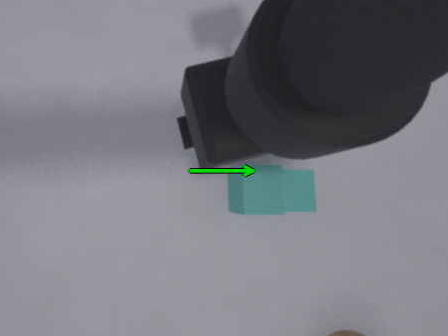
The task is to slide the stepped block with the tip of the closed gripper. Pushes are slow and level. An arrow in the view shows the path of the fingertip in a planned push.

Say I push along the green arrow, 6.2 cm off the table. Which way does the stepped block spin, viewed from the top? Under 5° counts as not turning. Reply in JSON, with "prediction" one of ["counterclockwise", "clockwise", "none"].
{"prediction": "clockwise"}
